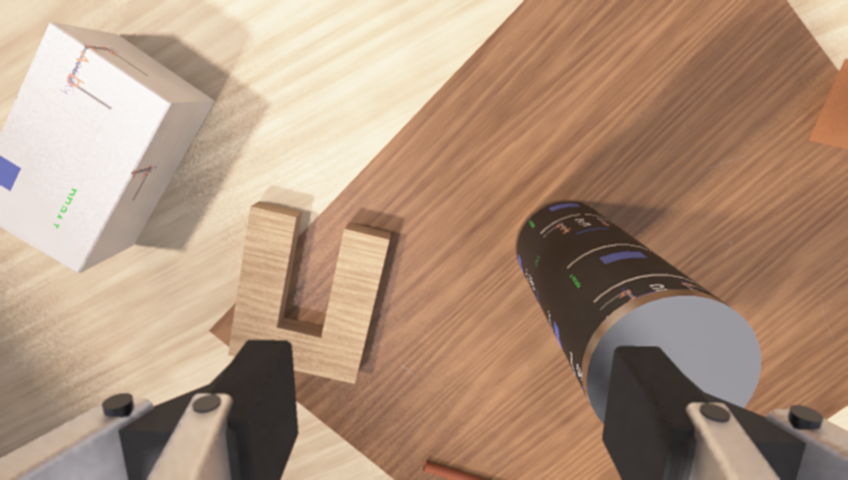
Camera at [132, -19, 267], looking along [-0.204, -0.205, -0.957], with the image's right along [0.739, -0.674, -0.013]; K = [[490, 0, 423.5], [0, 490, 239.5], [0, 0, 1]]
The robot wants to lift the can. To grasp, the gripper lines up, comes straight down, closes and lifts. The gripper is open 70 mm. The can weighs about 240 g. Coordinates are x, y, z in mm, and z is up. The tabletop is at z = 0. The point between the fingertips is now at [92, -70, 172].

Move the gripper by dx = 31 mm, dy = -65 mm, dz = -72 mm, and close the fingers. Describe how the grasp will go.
It's held firmly, and lifts cleanly.

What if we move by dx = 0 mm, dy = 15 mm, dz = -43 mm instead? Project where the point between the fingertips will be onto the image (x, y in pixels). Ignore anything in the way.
[412, 276]

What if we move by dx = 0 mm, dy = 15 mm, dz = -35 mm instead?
[411, 287]
